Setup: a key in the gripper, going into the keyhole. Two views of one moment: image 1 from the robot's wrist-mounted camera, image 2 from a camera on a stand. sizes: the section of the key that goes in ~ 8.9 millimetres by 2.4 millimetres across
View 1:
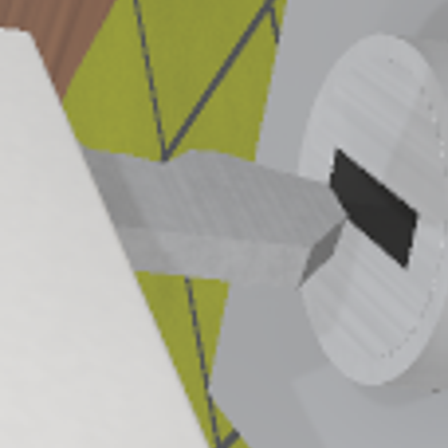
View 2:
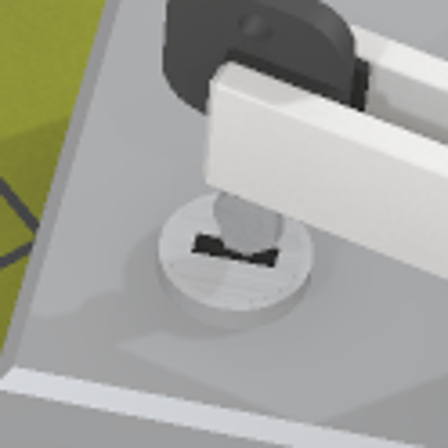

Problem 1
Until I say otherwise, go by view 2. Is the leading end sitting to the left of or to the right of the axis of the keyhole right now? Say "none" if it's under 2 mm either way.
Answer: none

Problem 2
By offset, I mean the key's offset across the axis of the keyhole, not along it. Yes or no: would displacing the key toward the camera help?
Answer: No

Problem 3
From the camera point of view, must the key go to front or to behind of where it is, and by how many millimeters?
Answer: To behind, 0.8 mm

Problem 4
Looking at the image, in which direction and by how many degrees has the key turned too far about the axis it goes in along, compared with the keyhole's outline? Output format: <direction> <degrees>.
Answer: clockwise 14

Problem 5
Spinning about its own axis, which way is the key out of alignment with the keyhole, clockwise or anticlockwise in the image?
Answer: It's out clockwise.
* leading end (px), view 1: [330, 219]
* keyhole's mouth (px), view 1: [370, 206]
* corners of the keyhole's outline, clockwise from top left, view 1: [336, 146], [419, 213], [407, 271], [325, 199]
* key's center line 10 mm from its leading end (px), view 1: [139, 197]
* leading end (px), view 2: [239, 243]
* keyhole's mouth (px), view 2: [235, 250]
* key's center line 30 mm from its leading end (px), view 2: [257, 64]
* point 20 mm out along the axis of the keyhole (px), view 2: [247, 133]
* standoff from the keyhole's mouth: 2.2 mm
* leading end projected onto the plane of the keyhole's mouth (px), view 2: [238, 256]
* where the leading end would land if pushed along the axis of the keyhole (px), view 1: [371, 224]
